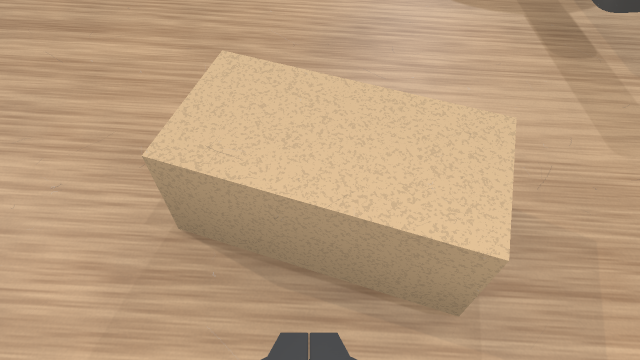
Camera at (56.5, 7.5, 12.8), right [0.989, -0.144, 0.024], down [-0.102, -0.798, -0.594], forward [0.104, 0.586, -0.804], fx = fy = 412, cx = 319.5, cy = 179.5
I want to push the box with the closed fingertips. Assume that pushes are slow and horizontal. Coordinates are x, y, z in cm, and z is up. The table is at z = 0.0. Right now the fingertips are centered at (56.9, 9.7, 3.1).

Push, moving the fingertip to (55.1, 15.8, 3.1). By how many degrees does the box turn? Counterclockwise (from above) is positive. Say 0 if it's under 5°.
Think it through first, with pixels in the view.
The push goes from (308, 359) to (224, 158).
In the view, it goes mostly up.
The center of mass is at (335, 177). Projected to the push's height, it's at (336, 155).
The push's line passes left of the center of mass.
Pushing up, left of the center of mass, turns it clockwise.
Answer: -19
